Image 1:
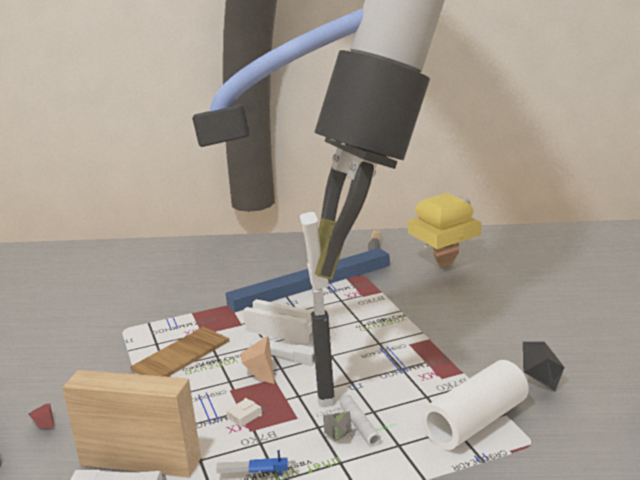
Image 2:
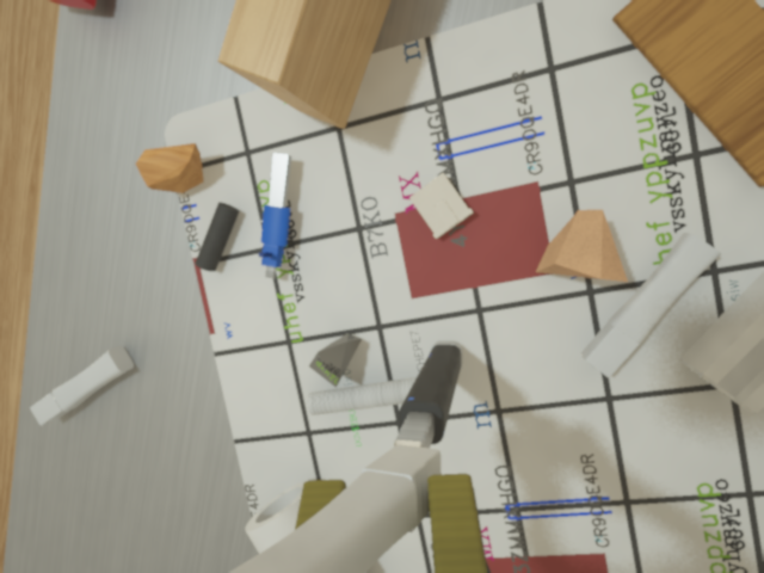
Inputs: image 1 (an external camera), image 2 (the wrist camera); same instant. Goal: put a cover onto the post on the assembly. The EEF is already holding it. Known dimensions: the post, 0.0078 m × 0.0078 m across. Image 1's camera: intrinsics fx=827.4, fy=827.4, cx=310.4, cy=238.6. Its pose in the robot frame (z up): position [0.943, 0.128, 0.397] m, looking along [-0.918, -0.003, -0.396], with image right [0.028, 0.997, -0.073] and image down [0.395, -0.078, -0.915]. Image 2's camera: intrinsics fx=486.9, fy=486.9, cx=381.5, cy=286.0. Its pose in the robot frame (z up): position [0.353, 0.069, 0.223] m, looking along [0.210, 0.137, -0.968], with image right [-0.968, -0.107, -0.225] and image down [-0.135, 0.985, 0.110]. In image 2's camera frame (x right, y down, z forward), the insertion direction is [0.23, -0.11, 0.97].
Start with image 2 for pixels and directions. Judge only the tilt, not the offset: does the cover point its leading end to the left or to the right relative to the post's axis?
right

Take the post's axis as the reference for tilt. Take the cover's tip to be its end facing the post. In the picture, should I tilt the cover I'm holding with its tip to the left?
Yes

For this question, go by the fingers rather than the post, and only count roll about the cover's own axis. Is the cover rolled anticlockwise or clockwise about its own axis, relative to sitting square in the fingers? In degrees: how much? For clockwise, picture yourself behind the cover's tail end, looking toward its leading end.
2° clockwise

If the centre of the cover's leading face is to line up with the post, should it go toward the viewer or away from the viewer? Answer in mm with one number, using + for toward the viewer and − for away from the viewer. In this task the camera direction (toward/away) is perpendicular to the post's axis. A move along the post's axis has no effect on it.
1.2

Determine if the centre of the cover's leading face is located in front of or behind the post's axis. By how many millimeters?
1.2 mm behind

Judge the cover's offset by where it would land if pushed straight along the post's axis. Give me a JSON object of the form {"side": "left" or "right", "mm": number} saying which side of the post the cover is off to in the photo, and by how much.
{"side": "right", "mm": 3.6}

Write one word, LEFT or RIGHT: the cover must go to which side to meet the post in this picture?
LEFT

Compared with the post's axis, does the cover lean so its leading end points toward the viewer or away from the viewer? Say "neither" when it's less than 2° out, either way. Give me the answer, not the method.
neither

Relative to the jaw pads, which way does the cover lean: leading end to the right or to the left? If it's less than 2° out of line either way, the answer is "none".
right

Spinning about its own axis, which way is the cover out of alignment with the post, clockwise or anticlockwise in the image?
It's out anticlockwise.

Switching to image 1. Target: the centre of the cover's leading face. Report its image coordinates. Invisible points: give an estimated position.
(319, 283)

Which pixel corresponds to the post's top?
(317, 288)

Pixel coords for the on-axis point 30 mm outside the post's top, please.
(314, 253)

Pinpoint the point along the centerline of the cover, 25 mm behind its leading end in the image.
(315, 259)

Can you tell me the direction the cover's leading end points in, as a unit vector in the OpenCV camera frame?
[0.13, 0.78, 0.61]

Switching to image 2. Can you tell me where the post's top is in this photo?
(408, 457)

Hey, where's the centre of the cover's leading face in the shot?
(418, 470)

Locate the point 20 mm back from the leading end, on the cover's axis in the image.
(383, 503)

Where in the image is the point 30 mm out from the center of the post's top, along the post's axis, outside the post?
(381, 526)

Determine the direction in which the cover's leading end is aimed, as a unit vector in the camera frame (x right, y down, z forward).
[0.45, -0.01, 0.90]

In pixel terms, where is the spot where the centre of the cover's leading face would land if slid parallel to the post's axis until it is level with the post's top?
(419, 467)

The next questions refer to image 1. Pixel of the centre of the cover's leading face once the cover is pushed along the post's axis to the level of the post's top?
(319, 286)
